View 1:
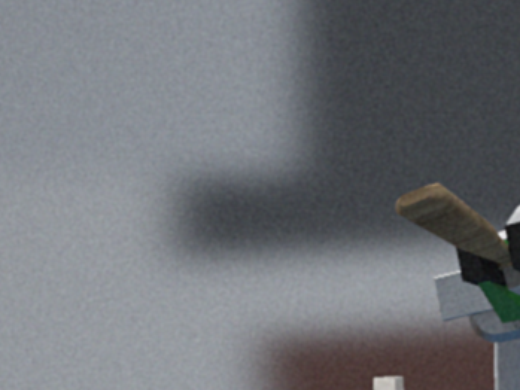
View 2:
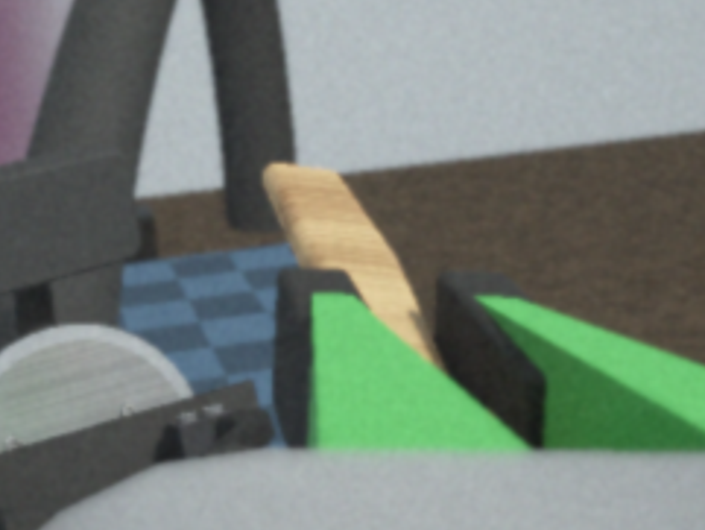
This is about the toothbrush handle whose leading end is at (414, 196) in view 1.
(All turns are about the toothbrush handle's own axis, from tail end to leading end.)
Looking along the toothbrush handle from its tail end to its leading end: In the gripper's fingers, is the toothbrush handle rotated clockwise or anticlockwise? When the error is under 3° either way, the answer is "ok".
clockwise
